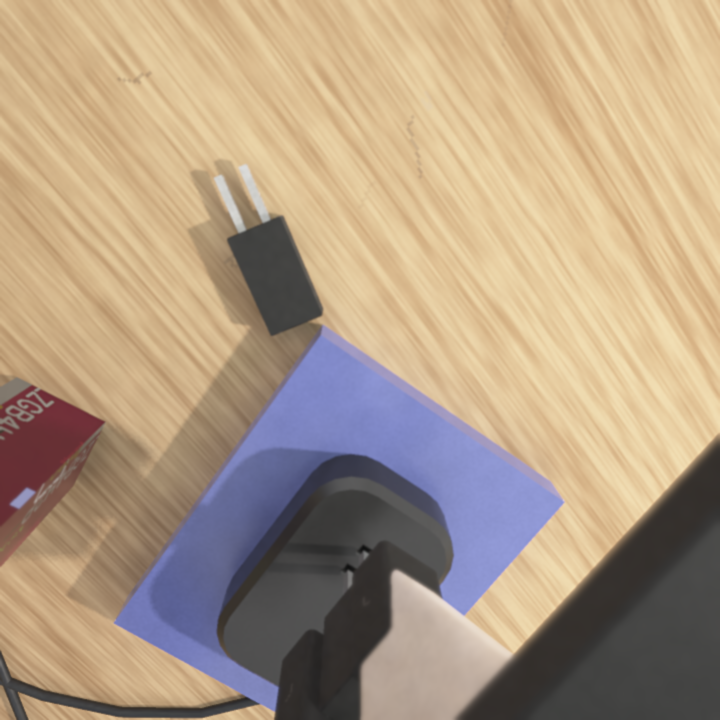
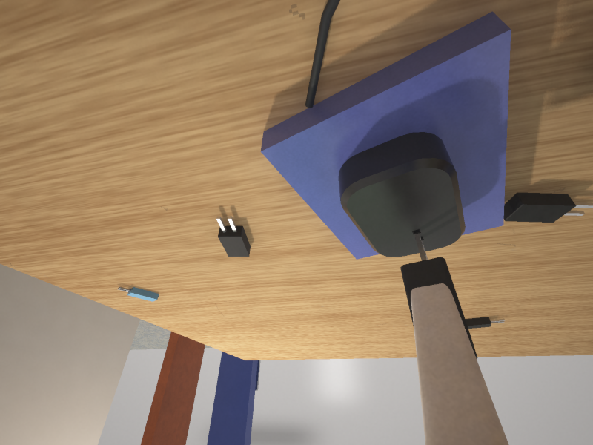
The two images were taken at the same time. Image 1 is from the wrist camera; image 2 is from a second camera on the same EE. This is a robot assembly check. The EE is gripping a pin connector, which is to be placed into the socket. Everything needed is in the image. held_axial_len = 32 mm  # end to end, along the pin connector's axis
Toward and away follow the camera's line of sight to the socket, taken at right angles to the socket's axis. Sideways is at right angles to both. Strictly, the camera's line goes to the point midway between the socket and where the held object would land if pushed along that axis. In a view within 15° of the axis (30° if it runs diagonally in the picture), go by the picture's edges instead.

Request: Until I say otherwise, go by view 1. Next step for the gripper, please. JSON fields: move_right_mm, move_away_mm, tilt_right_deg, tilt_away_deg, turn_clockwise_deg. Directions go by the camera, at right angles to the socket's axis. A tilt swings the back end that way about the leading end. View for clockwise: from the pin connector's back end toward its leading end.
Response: {"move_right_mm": -0.1, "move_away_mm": 0.0, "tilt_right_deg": 0, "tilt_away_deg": 0, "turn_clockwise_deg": 0}
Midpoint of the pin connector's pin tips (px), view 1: [356, 565]
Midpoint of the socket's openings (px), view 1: [356, 561]
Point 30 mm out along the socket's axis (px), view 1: [359, 680]
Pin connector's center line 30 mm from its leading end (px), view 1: [358, 687]
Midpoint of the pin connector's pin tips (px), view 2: [418, 238]
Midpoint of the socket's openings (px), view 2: [418, 235]
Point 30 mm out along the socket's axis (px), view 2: [442, 324]
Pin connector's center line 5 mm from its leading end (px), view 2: [422, 251]
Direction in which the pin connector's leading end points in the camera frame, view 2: [0.02, -0.82, 0.57]
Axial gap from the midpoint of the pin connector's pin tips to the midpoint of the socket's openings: 1.4 mm
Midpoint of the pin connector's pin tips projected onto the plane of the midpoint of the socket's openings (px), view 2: [417, 235]
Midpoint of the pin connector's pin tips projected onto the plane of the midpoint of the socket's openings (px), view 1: [356, 561]
